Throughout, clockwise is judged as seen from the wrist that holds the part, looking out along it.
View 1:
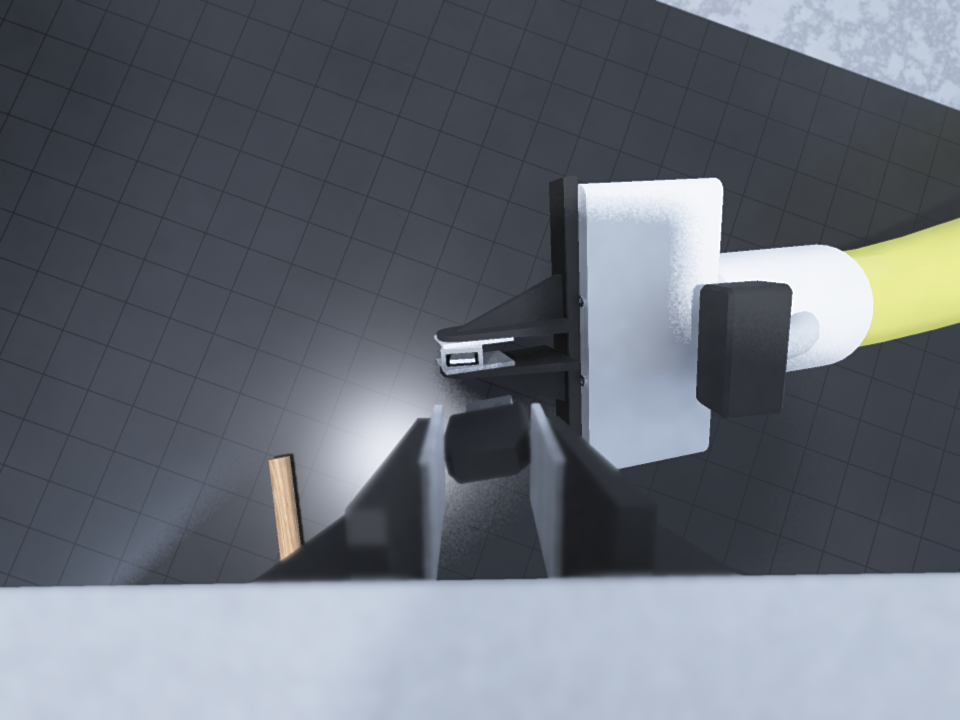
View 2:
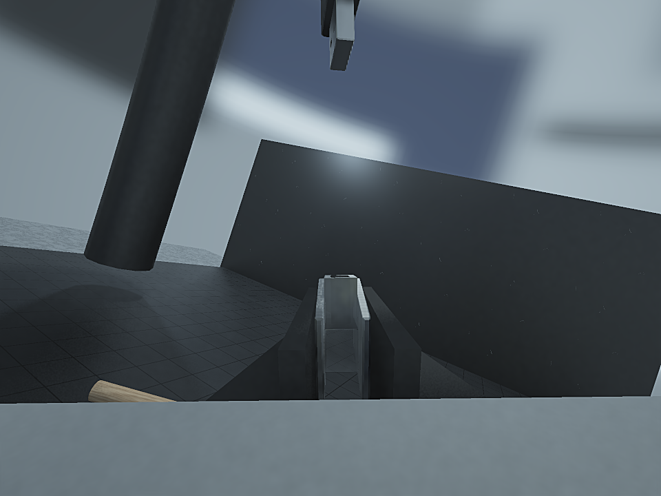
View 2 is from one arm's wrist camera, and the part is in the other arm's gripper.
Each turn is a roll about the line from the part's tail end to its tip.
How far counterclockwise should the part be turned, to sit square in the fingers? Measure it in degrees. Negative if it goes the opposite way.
-12
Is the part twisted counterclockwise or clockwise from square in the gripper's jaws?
Counterclockwise
